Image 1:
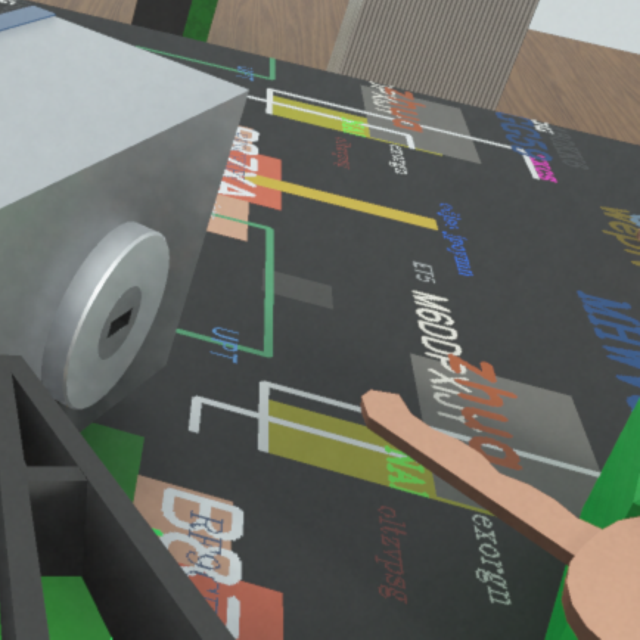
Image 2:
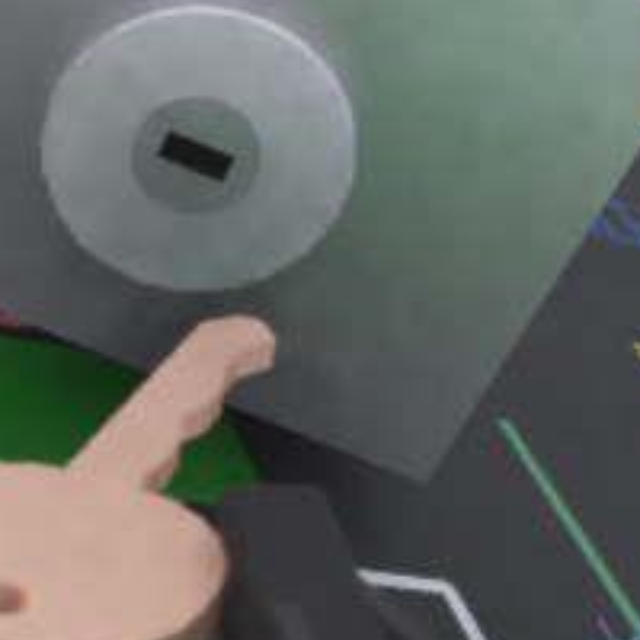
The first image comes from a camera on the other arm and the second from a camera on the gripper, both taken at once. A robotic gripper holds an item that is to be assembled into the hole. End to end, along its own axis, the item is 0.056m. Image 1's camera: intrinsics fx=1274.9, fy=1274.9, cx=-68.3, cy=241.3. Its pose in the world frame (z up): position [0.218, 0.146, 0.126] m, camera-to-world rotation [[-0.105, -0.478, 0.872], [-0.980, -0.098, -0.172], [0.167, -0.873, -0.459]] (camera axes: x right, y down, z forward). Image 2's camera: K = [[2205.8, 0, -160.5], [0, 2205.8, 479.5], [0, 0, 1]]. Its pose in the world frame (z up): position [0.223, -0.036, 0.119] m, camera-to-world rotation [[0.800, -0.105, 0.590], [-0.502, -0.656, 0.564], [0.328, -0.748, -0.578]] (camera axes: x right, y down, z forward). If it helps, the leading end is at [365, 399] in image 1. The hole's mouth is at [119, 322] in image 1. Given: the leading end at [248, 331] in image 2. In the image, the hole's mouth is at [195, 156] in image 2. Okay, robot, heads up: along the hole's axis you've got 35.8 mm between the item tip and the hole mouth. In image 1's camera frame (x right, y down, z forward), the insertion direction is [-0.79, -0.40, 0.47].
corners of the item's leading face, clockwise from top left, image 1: [361, 396], [370, 390], [369, 402], [360, 408]
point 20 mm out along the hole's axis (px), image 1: [240, 383]
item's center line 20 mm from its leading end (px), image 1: [492, 483]
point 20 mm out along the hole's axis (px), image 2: [184, 255]
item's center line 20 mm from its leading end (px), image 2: [165, 426]
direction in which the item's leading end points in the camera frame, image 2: [0.45, -0.40, 0.80]
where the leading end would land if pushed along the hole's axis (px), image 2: [259, 141]
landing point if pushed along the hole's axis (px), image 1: [140, 291]

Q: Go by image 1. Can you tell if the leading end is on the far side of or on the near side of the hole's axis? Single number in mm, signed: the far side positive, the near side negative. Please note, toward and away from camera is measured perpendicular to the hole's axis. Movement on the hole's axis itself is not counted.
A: 2.2

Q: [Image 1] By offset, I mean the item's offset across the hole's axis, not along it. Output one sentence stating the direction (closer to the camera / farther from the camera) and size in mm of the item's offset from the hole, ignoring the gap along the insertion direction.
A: The item is 2.2 mm farther from the camera.

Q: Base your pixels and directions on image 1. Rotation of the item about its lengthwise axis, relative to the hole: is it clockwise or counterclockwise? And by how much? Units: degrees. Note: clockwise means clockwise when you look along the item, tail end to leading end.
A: 19.1 degrees counterclockwise

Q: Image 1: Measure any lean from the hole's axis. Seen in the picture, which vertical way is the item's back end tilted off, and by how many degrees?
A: Down, 8.0°

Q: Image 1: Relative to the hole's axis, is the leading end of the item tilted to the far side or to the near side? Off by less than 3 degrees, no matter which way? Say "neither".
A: far side

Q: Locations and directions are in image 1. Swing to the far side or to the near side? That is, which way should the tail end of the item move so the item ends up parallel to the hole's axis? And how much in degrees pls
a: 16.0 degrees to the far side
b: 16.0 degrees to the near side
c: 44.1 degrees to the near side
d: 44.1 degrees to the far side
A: a

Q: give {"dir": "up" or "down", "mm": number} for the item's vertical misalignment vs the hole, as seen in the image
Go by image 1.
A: {"dir": "up", "mm": 5.7}

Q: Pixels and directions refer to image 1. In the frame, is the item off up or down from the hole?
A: up

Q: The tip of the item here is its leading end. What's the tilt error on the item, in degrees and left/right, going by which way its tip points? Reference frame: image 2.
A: 16.3° right
